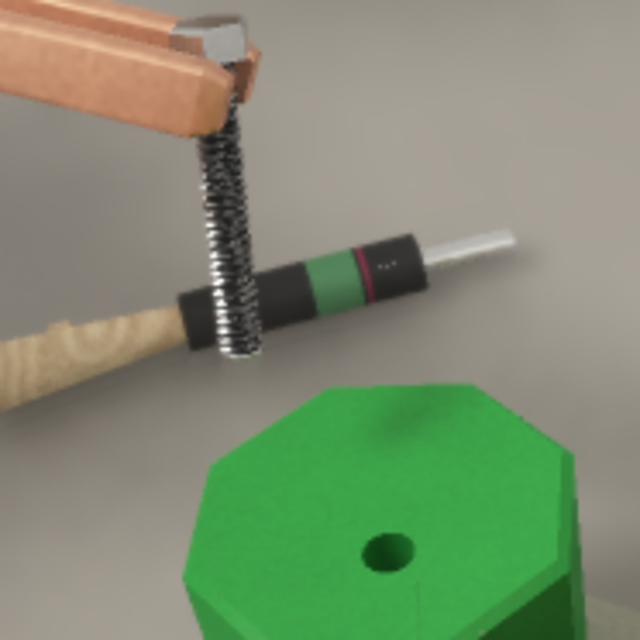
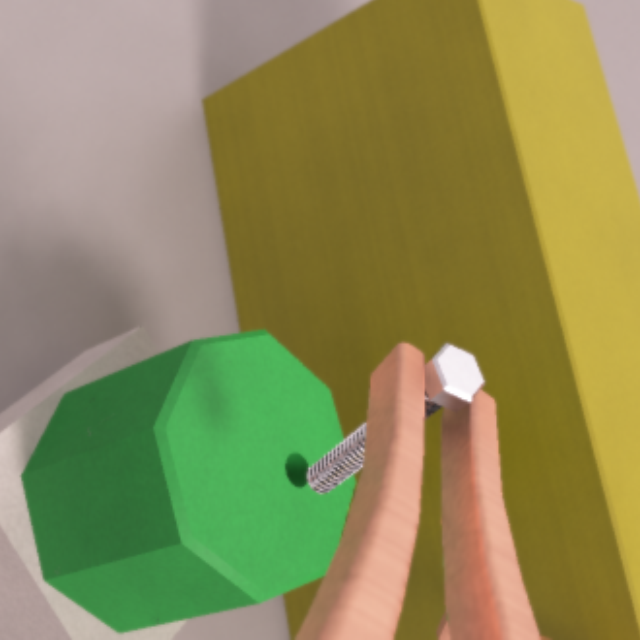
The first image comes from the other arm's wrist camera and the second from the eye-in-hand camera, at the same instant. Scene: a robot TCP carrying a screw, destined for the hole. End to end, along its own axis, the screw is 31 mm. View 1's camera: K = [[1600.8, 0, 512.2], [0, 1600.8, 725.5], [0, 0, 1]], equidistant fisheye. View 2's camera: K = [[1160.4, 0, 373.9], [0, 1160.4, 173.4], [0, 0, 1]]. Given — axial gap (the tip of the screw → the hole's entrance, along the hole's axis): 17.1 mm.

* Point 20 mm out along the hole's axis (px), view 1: [355, 393]
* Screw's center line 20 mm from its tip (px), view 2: [407, 411]

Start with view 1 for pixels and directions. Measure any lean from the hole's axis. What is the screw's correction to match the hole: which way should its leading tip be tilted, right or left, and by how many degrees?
Right, 7.0 degrees
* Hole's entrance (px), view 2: [297, 470]
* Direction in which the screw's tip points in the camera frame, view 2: [-0.54, 0.56, 0.63]
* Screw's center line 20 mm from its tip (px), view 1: [218, 141]
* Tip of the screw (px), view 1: [241, 352]
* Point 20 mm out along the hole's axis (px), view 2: [402, 438]

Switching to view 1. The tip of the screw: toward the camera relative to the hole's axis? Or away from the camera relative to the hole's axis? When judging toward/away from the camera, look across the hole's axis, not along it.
Away

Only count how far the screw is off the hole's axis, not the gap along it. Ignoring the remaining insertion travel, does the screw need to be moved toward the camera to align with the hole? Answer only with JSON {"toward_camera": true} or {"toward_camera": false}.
{"toward_camera": true}

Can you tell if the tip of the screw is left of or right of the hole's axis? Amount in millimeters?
8.8 mm left
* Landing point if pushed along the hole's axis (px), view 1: [276, 483]
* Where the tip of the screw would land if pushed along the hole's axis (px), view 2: [227, 506]
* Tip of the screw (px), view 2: [319, 479]

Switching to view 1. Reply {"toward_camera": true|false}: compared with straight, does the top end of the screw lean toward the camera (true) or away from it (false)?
{"toward_camera": false}

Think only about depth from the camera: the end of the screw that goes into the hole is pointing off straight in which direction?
Toward the camera
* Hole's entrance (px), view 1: [388, 552]

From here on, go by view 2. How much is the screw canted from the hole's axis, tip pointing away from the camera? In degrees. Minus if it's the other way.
11.0
